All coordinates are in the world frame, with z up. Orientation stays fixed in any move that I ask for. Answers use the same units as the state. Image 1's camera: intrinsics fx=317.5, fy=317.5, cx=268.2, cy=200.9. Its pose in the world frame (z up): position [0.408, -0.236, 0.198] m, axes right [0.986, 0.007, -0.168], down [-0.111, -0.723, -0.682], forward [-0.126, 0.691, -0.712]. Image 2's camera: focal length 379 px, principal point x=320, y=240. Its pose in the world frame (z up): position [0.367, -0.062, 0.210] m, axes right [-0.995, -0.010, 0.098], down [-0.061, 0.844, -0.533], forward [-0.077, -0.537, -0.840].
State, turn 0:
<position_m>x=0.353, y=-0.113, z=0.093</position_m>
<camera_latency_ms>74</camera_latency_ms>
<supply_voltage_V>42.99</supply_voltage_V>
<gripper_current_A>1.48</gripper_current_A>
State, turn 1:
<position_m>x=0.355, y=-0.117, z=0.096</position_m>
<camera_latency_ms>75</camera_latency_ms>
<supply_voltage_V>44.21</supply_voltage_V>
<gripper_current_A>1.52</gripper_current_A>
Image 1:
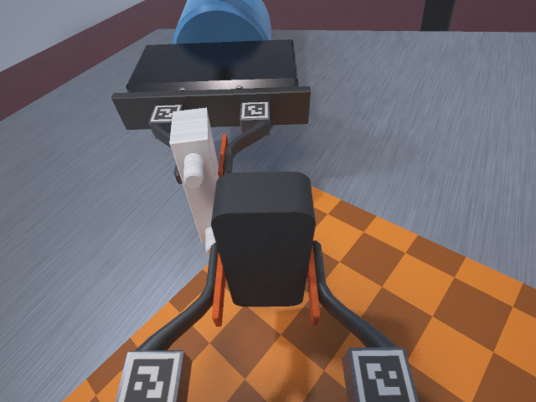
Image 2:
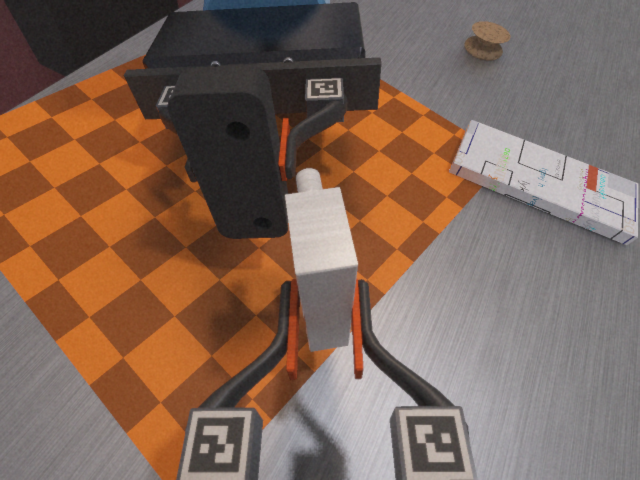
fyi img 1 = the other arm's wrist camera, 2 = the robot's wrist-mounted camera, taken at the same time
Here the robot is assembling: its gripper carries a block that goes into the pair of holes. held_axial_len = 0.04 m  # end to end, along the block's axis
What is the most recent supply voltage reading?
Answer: 44.21 V
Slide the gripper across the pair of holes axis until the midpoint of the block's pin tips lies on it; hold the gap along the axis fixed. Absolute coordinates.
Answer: x=0.378, y=-0.117, z=0.099
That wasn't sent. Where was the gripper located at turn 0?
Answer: x=0.353, y=-0.113, z=0.093
